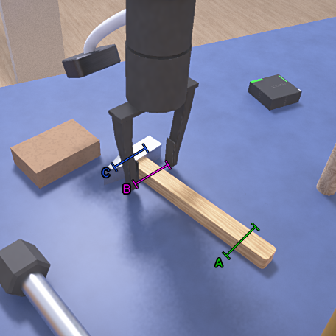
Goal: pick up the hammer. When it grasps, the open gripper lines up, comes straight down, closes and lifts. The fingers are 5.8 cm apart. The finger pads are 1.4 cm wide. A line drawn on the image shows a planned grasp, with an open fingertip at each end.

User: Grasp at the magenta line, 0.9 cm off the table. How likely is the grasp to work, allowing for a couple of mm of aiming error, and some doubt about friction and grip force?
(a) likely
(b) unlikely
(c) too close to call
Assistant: a
